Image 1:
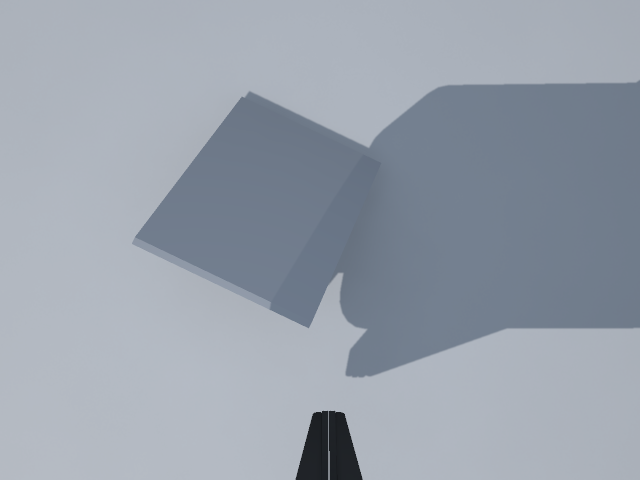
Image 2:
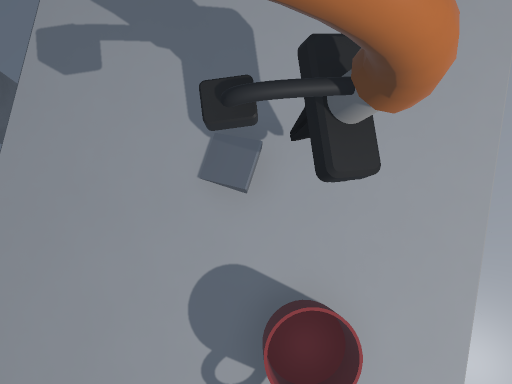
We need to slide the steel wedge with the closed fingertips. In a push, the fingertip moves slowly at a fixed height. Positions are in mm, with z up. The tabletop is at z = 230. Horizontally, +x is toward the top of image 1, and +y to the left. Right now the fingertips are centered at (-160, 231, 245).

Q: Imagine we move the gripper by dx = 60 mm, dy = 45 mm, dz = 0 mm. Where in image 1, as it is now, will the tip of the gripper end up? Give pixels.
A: (187, 232)

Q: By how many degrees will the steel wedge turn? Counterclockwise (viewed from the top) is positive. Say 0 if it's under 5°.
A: -16
